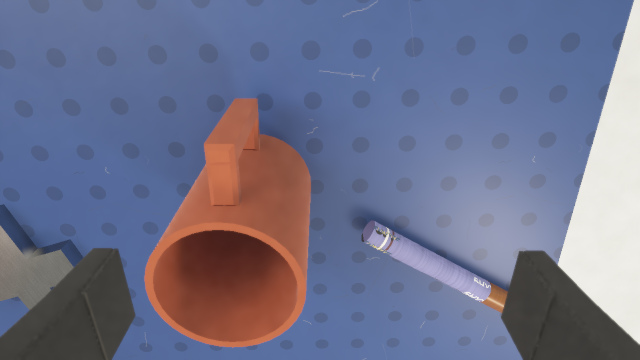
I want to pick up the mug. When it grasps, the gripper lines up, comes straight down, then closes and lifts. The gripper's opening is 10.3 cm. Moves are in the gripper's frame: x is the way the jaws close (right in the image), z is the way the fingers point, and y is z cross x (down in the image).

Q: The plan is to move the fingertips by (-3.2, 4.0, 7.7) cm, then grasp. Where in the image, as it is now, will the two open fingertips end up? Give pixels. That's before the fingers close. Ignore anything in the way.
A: (146, 239) and (359, 240)

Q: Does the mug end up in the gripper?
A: Yes.

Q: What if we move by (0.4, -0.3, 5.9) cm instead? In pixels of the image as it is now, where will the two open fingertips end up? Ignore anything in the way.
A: (198, 176) and (459, 178)

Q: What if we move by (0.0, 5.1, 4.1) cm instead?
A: (194, 313) and (442, 314)

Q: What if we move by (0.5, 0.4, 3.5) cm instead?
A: (187, 223) and (480, 225)

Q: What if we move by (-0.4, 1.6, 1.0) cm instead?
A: (137, 301) and (470, 303)

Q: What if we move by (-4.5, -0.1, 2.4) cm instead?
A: (16, 228) and (338, 230)

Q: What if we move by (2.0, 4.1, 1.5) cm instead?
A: (228, 345) and (523, 347)

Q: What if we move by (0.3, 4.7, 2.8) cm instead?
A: (191, 330) and (460, 332)

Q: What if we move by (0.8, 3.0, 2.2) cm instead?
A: (194, 308) and (487, 309)
